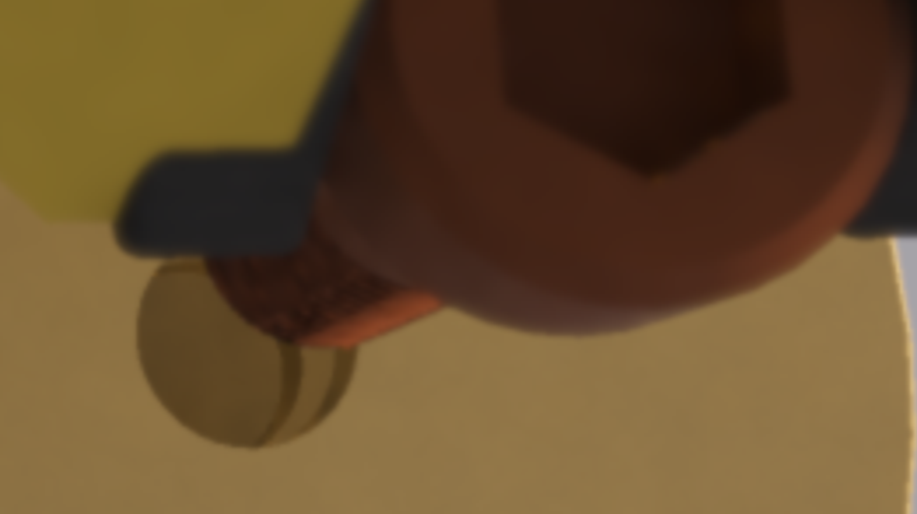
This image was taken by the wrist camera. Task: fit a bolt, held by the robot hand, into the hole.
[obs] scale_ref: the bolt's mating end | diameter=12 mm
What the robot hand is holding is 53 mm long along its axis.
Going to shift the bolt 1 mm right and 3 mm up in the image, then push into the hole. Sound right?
No. That move goes the wrong way. Move the bolt 1 mm right and 3 mm down in the image. Then guide it straight in.
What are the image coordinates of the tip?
(314,231)
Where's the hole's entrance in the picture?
(247,336)
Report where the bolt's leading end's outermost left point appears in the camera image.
(197,230)
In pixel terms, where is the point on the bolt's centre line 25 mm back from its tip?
(435,151)
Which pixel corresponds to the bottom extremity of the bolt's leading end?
(318,348)
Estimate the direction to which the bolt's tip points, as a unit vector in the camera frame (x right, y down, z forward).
[-0.03, 0.22, 0.97]
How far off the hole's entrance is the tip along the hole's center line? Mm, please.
Can't tell exactly from nearly end-on: probably 22 to 41 mm. A look from the side would help.
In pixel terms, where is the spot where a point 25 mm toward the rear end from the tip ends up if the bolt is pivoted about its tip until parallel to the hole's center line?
(434,151)
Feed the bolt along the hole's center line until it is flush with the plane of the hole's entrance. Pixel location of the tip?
(222,291)
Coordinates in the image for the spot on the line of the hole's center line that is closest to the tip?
(342,282)
